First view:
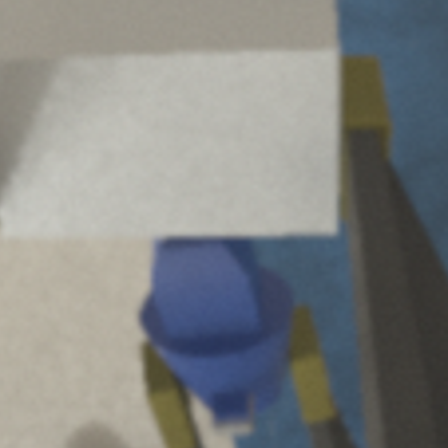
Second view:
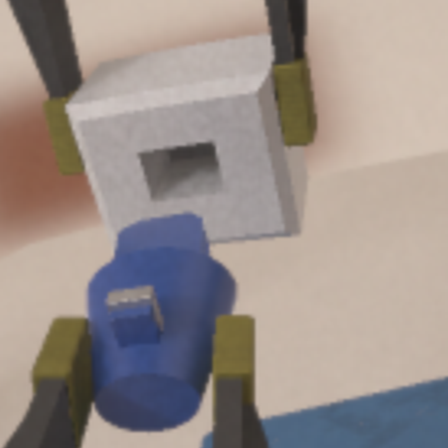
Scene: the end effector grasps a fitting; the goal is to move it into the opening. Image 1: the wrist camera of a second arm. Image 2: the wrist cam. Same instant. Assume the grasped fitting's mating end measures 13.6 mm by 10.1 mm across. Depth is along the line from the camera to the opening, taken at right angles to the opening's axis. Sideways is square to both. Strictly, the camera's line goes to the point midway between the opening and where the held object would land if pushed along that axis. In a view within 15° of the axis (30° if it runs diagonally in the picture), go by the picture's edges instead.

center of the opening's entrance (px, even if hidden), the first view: (180, 160)
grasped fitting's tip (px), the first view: (192, 230)
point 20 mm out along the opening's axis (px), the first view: (194, 270)
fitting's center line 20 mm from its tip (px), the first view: (218, 315)
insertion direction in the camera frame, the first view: [-0.04, -0.74, -0.67]
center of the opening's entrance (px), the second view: (182, 172)
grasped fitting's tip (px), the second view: (169, 231)
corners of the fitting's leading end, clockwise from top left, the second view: (141, 219), (190, 212), (197, 242), (149, 249)
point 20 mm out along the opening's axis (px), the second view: (160, 226)
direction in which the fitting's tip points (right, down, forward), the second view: [0.02, -0.72, 0.69]
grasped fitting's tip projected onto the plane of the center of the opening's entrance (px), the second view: (185, 188)
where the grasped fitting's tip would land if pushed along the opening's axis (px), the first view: (181, 142)
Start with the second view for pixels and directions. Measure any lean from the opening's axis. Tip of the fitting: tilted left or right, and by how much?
Left by 7°
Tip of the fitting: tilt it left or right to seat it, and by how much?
Right by 7°
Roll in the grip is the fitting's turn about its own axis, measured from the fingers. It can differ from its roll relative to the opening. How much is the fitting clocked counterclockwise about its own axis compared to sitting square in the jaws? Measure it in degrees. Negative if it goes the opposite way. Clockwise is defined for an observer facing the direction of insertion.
9
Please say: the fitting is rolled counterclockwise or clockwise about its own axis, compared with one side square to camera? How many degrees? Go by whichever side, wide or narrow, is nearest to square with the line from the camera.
19° counterclockwise
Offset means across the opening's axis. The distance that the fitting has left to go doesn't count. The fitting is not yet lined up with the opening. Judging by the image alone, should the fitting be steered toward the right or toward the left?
Toward the left
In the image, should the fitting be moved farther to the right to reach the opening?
No
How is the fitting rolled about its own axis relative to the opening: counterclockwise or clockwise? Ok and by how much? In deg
2° clockwise
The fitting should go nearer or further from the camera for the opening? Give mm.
Nearer, 3 mm.
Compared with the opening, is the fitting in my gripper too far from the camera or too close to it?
It's too far from the camera.
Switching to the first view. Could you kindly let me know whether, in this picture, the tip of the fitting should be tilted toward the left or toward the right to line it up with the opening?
The tip should be tilted toward the right.
